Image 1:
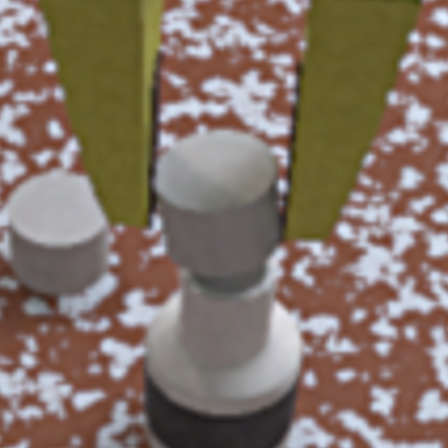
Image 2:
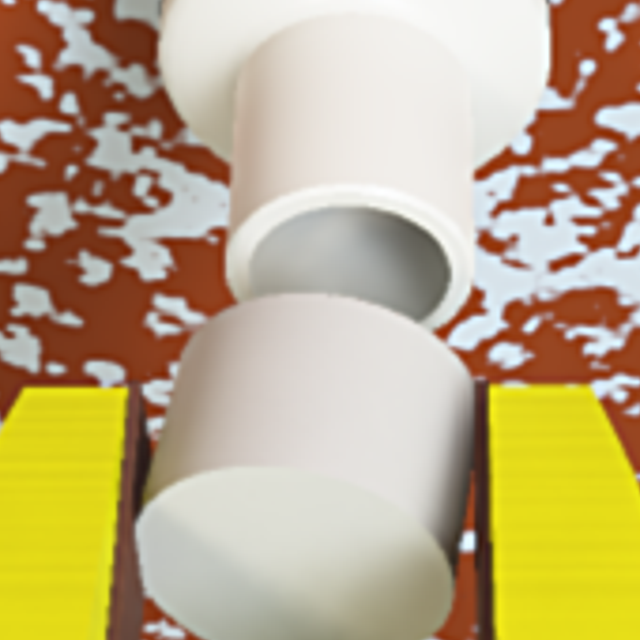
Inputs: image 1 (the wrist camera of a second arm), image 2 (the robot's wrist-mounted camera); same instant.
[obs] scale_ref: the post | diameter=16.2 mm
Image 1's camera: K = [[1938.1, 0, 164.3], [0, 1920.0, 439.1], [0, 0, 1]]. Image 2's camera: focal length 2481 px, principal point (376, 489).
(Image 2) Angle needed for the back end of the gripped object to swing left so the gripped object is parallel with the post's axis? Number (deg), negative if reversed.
-8
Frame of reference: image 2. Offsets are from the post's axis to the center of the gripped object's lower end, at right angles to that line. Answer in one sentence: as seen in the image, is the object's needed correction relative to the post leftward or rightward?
Its needed correction is rightward.
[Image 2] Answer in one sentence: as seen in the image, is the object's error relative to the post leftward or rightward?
Its error is leftward.
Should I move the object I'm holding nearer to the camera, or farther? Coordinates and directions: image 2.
I should move it nearer.
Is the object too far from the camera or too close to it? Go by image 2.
Too far from the camera, by 2.0 mm.
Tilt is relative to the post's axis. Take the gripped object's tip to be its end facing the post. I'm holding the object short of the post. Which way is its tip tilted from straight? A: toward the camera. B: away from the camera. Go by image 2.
B
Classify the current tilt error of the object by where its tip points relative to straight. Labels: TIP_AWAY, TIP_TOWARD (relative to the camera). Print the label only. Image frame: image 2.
TIP_AWAY
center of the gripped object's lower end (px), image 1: (223, 236)
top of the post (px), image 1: (229, 265)
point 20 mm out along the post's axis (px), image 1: (235, 178)
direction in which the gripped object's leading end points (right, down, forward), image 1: [0.11, 0.66, 0.74]
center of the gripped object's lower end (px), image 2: (329, 398)
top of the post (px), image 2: (349, 275)
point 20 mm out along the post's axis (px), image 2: (344, 524)
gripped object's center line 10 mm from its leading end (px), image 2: (303, 519)
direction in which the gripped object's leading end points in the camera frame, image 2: [0.15, -0.76, 0.63]
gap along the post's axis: 8.7 mm
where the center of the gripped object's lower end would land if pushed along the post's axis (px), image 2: (332, 295)
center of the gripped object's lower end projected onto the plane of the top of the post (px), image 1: (220, 273)
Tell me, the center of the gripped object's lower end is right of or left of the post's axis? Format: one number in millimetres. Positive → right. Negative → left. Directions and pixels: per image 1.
-1.3
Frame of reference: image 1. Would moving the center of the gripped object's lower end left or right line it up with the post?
right
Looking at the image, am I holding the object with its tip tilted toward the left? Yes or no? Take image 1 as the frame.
No
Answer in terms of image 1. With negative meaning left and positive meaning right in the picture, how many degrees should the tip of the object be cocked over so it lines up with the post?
-8°
